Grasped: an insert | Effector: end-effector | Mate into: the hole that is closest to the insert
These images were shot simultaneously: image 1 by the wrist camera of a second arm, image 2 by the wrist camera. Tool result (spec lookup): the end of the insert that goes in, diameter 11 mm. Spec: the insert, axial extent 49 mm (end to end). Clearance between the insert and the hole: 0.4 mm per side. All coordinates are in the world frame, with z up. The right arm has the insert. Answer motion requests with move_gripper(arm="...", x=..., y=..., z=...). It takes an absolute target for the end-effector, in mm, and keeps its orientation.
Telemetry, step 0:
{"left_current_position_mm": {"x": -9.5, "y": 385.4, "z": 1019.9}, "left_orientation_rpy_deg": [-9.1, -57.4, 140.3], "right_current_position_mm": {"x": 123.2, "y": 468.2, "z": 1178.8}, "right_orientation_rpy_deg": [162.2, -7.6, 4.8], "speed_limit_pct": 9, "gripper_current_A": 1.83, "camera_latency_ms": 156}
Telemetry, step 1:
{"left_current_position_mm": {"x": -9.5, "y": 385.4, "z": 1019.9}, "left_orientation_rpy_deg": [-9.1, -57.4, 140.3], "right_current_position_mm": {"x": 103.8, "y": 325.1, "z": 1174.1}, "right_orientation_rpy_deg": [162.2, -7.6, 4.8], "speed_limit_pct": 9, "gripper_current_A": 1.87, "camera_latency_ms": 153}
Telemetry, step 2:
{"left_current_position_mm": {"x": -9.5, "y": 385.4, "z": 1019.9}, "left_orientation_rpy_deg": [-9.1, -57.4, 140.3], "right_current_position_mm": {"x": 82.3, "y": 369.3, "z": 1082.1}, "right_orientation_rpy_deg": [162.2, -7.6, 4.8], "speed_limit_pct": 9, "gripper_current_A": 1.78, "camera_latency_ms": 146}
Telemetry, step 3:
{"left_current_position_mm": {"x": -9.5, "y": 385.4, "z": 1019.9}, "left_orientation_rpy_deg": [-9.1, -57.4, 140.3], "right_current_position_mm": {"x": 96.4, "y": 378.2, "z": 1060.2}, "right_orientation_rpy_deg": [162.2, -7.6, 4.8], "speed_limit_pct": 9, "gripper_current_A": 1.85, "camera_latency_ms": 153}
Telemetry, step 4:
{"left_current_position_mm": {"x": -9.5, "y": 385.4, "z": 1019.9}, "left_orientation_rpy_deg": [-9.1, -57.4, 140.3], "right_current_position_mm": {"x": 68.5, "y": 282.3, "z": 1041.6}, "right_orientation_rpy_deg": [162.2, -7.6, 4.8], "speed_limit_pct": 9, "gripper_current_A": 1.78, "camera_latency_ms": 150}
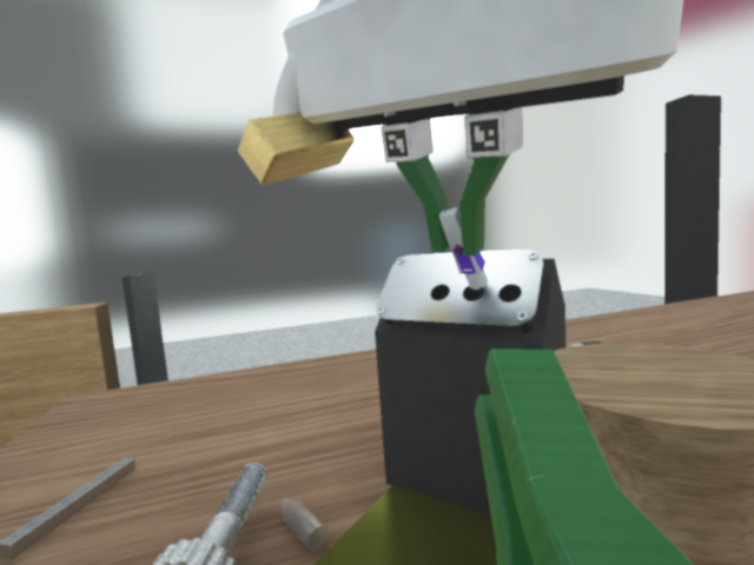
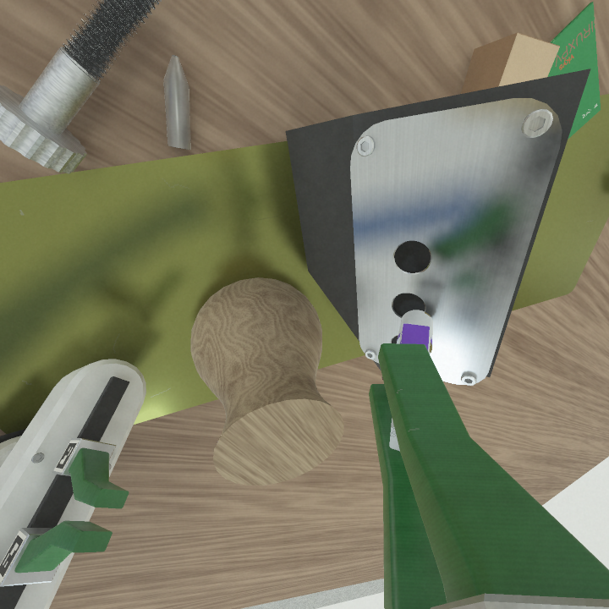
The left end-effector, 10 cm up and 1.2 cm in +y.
move_gripper(arm="left", x=-9.5, y=397.4, z=1119.9)

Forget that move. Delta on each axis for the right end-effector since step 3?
{"x": -27.9, "y": -95.9, "z": -18.6}
